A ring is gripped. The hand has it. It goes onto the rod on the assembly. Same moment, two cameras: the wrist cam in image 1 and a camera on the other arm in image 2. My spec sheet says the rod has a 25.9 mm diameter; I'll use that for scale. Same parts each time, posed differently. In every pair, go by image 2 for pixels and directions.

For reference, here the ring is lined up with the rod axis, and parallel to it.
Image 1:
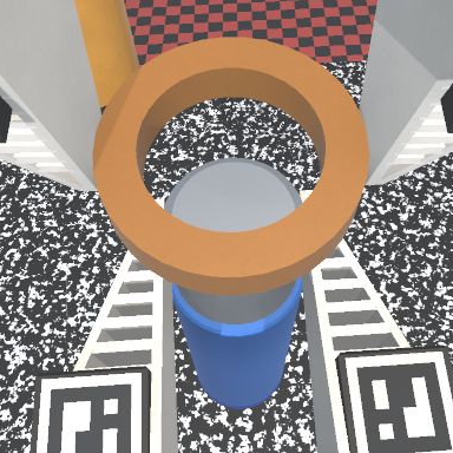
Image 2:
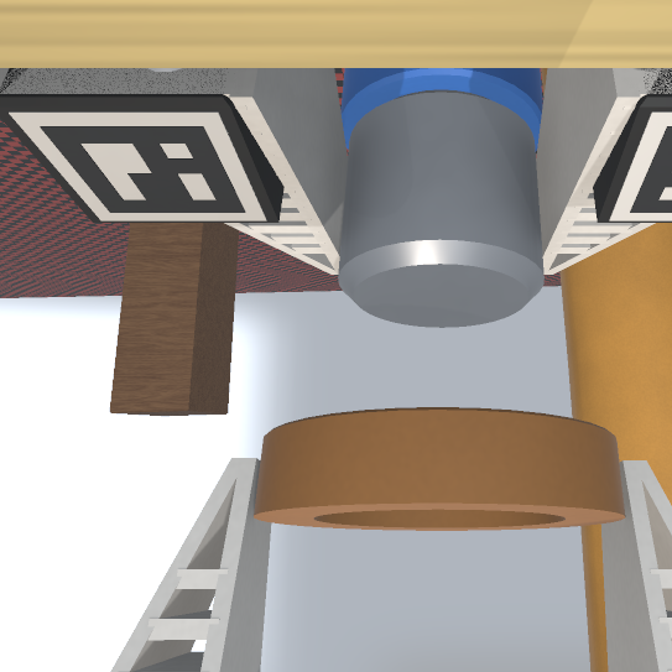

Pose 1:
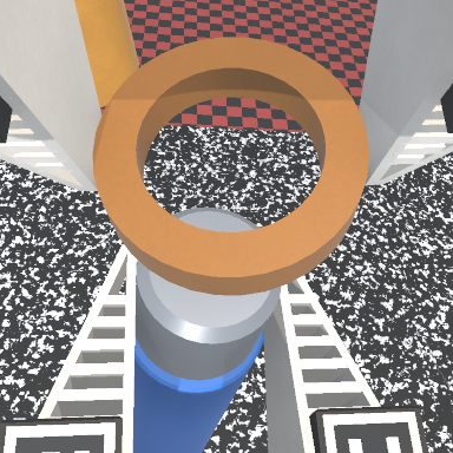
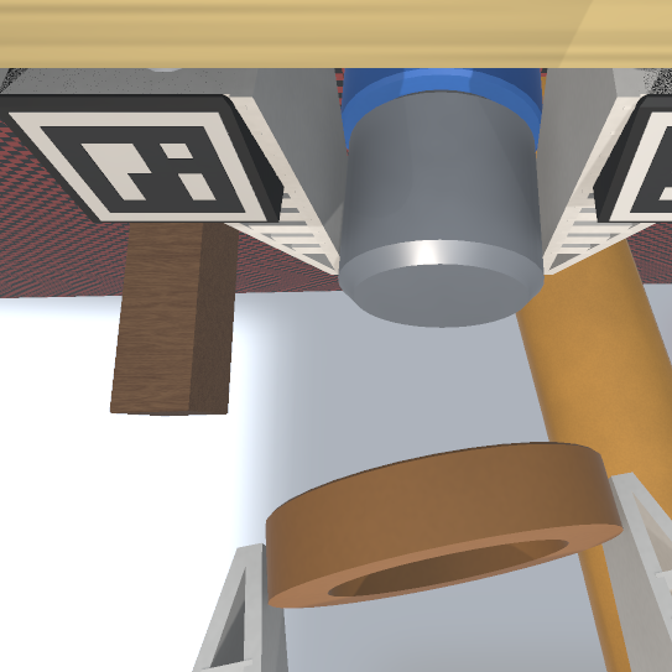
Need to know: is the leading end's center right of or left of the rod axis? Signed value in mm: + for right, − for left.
-0.2
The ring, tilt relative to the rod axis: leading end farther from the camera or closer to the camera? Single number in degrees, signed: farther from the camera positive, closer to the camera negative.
5
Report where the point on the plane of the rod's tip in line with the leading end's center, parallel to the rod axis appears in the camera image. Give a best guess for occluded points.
(439, 313)

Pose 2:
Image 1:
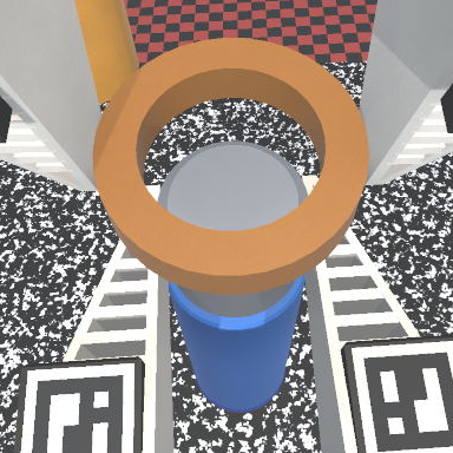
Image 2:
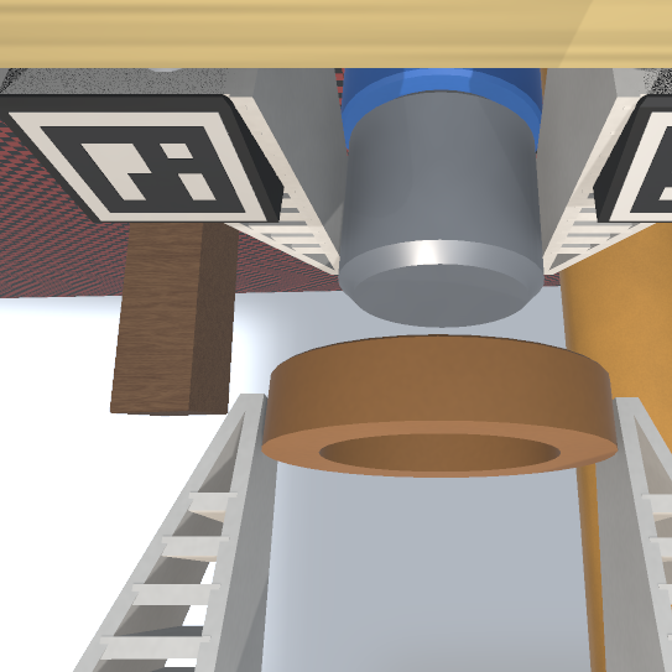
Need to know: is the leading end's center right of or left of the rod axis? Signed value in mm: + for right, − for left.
0.0
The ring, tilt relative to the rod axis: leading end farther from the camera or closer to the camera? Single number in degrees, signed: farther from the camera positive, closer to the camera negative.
0
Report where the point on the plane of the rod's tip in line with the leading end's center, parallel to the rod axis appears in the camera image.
(441, 299)

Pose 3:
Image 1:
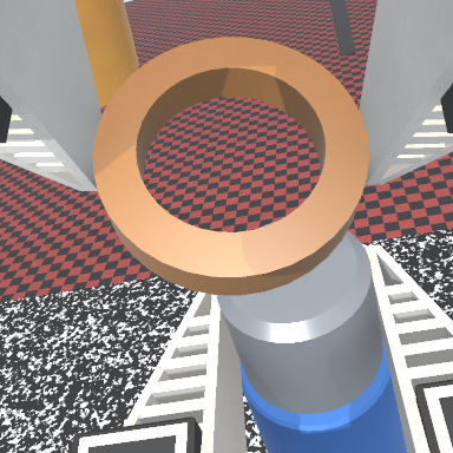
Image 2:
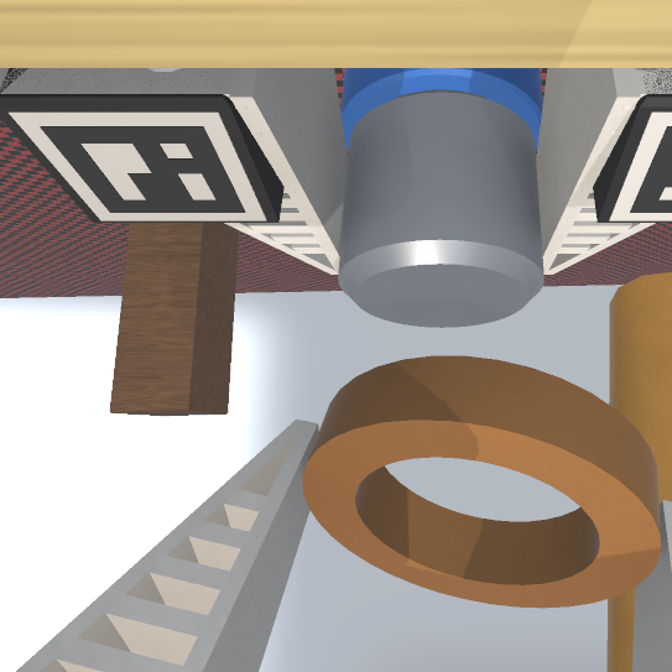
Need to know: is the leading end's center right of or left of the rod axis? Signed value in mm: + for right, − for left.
5.1
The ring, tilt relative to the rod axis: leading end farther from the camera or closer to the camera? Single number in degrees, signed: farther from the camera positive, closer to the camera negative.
23
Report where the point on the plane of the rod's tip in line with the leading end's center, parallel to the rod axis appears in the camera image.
(481, 310)
